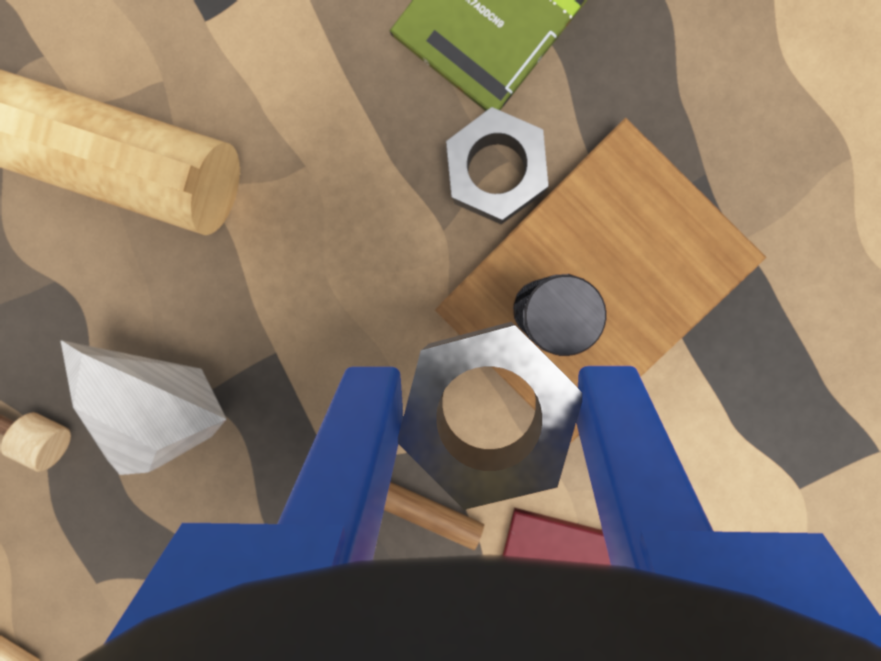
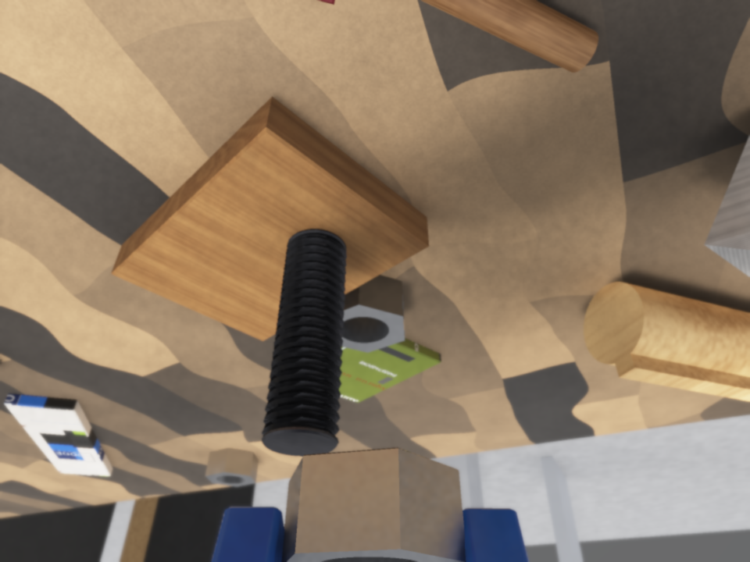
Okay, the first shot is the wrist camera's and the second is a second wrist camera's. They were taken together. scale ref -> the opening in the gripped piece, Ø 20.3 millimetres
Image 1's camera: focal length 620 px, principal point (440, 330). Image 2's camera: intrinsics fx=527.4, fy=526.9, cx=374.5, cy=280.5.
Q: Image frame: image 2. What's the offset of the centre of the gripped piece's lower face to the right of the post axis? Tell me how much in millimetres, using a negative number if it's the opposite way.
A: 16.7

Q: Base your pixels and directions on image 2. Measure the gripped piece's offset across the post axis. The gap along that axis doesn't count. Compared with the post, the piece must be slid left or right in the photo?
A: Left

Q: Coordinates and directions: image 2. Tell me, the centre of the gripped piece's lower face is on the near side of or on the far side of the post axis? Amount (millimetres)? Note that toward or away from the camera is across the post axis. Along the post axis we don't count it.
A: 19.8 mm to the near side

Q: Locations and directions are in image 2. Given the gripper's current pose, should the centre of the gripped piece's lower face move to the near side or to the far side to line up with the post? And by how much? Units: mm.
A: 19.8 mm to the far side
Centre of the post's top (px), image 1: (565, 315)
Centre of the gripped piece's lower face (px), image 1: (488, 403)
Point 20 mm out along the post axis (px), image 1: (577, 319)
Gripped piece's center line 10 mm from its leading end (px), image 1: (489, 411)
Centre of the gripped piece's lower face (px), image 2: (371, 474)
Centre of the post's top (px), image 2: (299, 445)
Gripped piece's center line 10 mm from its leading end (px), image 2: (370, 526)
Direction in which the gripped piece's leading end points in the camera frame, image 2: [0.00, -0.81, 0.59]
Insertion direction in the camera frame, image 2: [0.00, -0.81, 0.59]
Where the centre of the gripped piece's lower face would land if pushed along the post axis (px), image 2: (371, 417)
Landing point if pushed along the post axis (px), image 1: (488, 393)

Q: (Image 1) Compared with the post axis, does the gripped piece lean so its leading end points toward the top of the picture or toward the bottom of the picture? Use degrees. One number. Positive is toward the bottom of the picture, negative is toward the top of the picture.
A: 0.0

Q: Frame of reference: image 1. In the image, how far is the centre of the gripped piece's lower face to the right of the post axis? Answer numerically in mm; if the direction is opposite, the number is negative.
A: -17.9

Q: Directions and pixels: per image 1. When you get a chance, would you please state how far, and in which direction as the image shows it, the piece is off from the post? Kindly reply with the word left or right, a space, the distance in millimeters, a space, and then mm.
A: left 17.9 mm
